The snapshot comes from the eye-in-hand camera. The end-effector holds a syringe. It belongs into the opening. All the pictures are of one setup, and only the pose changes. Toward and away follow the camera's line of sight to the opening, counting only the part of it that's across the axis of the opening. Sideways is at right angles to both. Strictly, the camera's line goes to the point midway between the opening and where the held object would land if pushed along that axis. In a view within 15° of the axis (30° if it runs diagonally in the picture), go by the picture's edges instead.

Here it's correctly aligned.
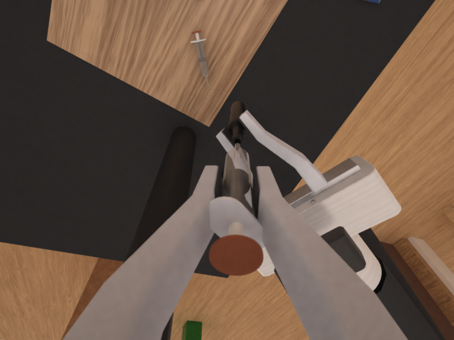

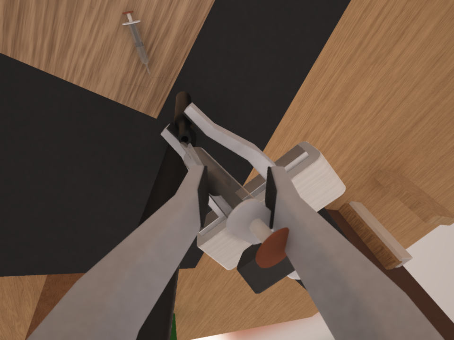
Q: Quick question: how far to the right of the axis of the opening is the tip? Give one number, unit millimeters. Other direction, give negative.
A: -1.8
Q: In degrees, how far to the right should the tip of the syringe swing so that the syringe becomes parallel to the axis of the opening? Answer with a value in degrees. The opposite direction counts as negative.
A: 20
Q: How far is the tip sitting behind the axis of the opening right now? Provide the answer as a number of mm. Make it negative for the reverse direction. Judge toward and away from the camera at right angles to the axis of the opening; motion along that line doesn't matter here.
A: 3.1
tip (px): [182, 144]
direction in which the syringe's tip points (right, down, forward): [-0.49, -0.47, 0.73]

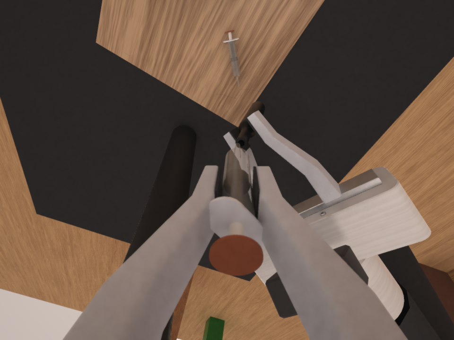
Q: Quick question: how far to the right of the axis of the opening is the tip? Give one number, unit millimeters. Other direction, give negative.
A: -1.9
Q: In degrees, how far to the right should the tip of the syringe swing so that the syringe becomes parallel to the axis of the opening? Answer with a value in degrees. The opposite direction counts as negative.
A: 10
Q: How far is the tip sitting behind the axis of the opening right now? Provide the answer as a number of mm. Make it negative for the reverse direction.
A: 2.8
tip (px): [237, 145]
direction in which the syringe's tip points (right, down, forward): [0.05, -0.47, 0.88]

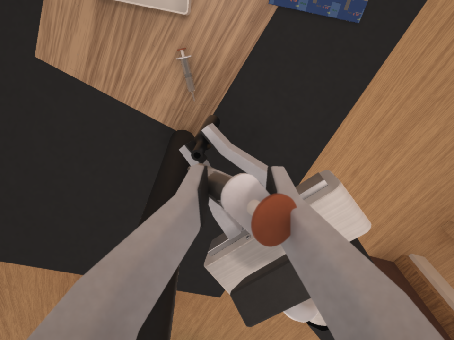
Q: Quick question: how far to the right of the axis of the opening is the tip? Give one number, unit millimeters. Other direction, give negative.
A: -0.5
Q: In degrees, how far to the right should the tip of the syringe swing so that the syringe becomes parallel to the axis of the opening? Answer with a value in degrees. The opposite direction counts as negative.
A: 19
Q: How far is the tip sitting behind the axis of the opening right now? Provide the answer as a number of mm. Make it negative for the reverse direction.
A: 10.8
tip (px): [189, 168]
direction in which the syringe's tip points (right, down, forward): [-0.44, -0.18, 0.88]

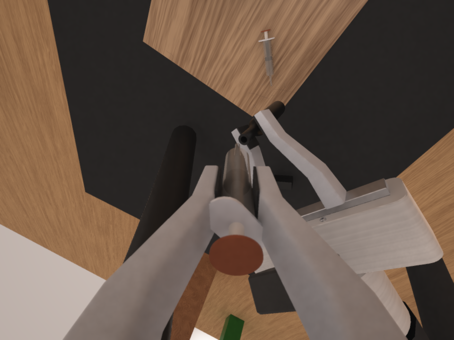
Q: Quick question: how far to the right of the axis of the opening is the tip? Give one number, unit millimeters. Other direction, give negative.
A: -2.7
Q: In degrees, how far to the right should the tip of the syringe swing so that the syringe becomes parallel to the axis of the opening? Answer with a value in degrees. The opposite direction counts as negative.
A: 21
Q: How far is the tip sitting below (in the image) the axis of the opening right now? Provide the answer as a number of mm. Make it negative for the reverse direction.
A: 2.9
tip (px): [237, 145]
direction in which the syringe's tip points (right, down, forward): [0.05, -0.47, 0.88]

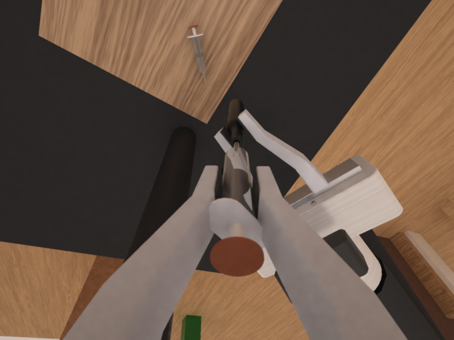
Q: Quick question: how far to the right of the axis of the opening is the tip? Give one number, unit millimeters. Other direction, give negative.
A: 0.0
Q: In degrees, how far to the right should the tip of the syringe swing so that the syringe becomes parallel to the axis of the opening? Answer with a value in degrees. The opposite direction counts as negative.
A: 0
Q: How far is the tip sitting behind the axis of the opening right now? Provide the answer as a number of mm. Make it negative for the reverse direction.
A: 0.0
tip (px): [236, 144]
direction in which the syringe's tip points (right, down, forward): [0.04, -0.49, 0.87]

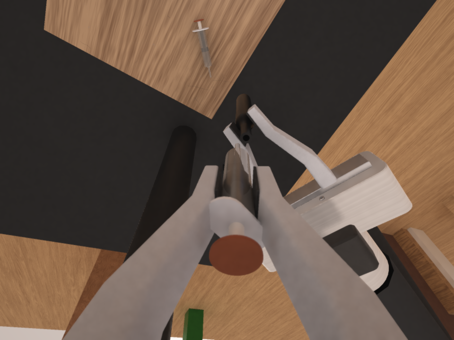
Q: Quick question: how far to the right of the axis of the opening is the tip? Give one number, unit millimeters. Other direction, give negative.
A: -6.8
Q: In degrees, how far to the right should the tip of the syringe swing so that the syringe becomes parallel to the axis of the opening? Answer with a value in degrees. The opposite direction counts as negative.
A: 0
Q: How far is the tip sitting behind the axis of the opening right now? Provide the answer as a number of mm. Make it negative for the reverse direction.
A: 4.0
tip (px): [237, 145]
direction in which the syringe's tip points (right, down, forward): [0.05, -0.47, 0.88]
